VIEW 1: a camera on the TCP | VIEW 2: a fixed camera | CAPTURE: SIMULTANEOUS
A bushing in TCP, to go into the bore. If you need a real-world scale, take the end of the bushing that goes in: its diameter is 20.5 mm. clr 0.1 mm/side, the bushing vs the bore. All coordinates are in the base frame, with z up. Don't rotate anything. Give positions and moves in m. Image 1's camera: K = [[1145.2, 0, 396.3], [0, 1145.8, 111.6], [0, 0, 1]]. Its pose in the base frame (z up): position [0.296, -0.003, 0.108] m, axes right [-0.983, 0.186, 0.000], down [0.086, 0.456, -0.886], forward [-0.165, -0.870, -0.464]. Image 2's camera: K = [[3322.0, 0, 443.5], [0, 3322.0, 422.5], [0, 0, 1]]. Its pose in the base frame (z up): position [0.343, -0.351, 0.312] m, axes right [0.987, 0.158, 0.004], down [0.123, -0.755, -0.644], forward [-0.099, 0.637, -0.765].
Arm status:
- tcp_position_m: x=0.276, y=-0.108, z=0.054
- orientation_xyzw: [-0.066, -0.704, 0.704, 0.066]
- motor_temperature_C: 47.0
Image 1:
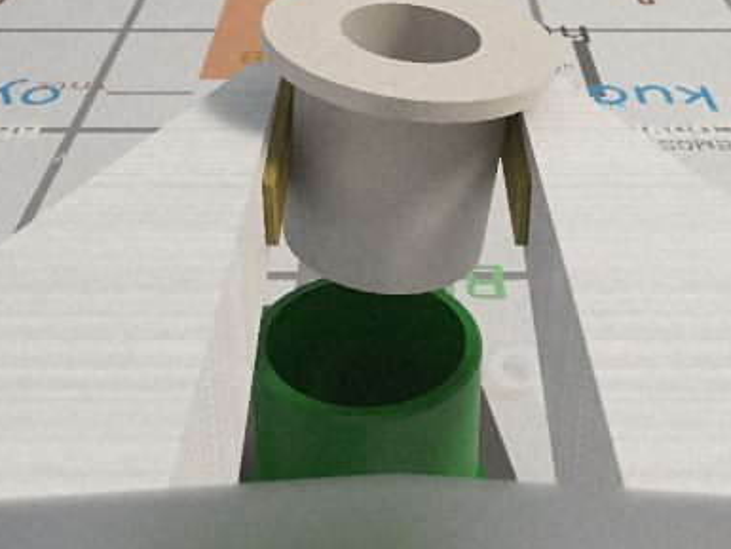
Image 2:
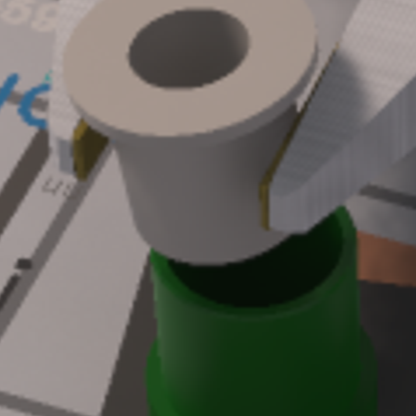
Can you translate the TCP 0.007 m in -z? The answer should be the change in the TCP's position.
x=0.000, y=0.000, z=-0.007
